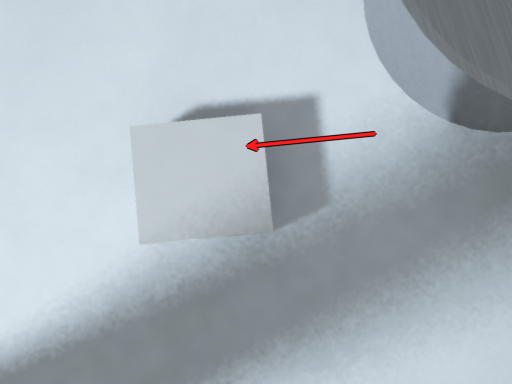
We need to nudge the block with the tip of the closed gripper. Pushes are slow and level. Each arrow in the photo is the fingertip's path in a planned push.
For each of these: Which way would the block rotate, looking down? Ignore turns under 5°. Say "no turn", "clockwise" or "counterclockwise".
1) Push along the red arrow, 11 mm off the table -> counterclockwise
